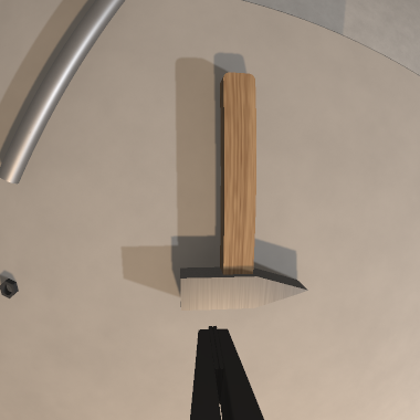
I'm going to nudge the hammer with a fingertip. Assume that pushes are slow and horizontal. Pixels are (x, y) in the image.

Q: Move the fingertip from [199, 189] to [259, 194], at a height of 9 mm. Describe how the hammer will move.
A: It slides, and turns clockwise by about 25° (seen from above).
